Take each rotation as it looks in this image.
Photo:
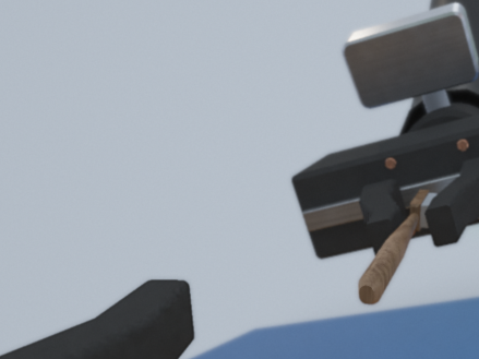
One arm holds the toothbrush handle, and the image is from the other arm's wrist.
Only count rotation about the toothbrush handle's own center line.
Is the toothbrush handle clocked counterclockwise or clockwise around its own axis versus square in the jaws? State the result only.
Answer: clockwise
